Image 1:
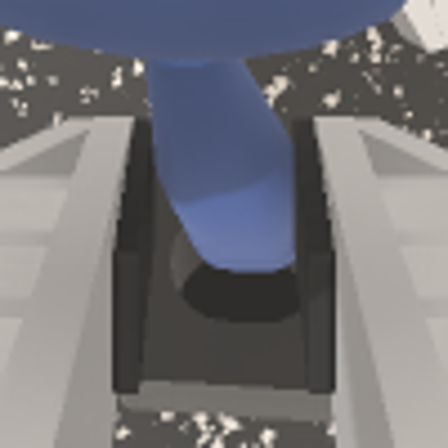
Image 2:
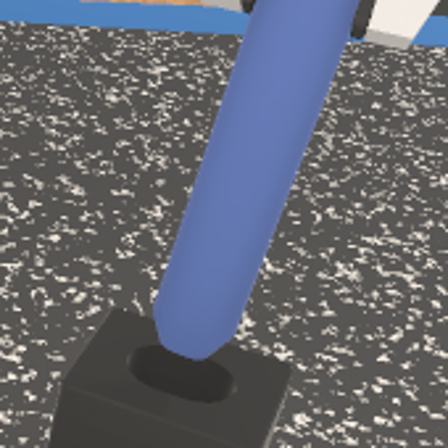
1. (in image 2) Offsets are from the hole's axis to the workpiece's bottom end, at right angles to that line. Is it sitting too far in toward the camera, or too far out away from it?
Too far in toward the camera
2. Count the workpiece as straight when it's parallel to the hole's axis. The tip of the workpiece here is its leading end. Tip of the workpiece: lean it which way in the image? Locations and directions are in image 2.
Right
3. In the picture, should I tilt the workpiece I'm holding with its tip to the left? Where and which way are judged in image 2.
No
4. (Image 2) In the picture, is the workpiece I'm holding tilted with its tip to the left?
Yes
